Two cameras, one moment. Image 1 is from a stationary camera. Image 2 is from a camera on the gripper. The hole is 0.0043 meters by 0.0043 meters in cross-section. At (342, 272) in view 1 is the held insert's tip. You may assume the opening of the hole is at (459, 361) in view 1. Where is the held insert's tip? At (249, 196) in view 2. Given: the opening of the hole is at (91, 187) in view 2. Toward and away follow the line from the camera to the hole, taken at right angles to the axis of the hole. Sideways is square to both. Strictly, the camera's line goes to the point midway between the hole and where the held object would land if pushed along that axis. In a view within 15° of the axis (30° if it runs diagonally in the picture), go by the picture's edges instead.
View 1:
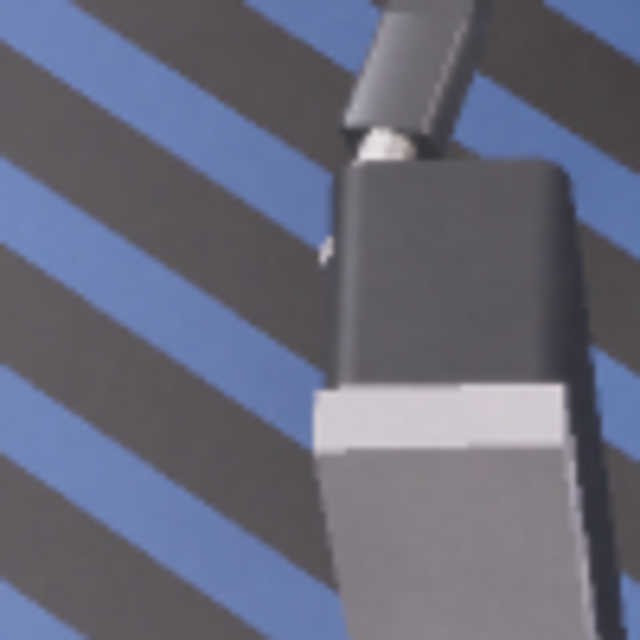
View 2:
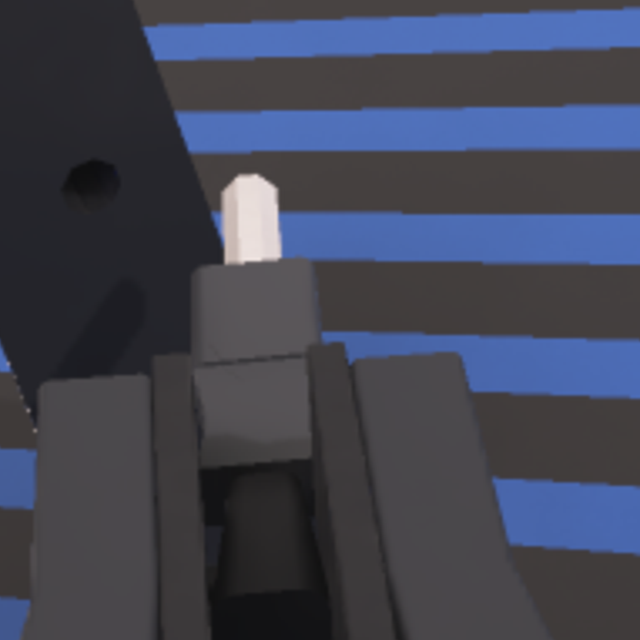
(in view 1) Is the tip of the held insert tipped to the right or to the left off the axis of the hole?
Left

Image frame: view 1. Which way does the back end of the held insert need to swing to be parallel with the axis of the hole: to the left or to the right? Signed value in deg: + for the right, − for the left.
-16.2

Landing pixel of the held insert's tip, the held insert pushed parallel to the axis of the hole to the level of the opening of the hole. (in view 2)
(207, 133)

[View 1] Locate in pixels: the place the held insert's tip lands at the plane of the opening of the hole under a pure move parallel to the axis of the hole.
(338, 365)

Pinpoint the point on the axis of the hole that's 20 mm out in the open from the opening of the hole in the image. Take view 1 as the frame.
(465, 159)

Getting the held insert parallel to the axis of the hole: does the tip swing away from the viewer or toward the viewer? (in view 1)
Toward

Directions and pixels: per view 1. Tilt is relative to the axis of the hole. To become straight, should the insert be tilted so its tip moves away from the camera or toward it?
It should be tilted so its tip moves toward the camera.

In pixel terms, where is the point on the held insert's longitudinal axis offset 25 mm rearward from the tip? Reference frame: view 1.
(441, 8)

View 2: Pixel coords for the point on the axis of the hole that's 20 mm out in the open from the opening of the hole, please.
(178, 343)

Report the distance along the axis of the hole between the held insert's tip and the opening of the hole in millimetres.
9 mm

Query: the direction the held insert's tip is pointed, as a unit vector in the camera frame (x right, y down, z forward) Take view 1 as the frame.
[-0.28, 0.90, -0.34]

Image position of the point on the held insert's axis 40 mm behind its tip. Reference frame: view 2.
(270, 584)

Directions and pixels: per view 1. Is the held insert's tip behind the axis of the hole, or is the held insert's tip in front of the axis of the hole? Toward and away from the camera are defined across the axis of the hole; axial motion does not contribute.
Behind

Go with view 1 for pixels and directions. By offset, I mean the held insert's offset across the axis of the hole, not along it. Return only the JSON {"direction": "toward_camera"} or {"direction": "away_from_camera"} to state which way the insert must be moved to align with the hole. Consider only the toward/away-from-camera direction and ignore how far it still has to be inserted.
{"direction": "toward_camera"}

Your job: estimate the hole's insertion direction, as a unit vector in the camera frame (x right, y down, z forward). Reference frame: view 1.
[0.02, 0.88, -0.48]
